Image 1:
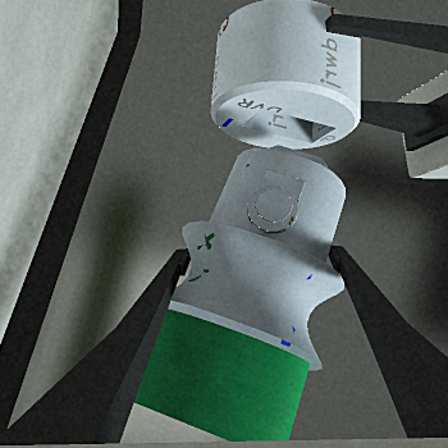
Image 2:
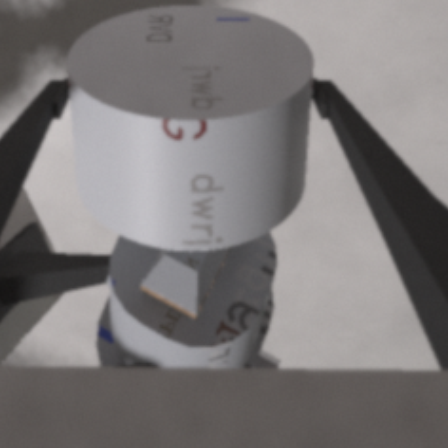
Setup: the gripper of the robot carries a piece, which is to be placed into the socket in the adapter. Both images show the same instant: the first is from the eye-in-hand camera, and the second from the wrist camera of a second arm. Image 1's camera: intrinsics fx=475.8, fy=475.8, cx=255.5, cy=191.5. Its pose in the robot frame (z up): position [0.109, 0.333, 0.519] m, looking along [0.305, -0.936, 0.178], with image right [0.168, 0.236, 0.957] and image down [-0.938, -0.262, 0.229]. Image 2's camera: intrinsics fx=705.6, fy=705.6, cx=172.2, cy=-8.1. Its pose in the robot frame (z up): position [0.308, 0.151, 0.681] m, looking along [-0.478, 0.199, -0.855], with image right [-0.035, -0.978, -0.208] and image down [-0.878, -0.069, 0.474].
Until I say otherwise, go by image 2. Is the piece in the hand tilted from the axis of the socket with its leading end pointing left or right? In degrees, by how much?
right, 3.7°
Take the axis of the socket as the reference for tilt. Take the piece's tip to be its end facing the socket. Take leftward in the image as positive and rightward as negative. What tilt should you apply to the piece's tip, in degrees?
3.7°
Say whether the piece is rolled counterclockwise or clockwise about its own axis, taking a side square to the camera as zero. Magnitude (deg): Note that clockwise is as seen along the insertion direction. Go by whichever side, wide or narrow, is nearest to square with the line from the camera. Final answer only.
counterclockwise, 20.0°
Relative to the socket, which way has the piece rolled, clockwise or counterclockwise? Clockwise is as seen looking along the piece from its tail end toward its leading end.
counterclockwise
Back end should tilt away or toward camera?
toward
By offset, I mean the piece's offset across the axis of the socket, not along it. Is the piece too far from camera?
No
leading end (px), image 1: (298, 157)
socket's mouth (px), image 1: (288, 127)
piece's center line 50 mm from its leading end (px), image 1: (253, 280)
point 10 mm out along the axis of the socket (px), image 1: (287, 151)
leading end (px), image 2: (197, 234)
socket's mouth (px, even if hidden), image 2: (198, 182)
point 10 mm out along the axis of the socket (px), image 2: (198, 216)
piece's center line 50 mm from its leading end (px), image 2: (185, 324)
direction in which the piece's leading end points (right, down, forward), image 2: [0.04, -0.74, -0.67]
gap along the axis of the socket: 0.011 m
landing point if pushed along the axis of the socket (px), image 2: (197, 195)
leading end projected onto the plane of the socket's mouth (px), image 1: (300, 129)
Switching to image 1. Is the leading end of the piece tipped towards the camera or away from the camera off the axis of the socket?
away
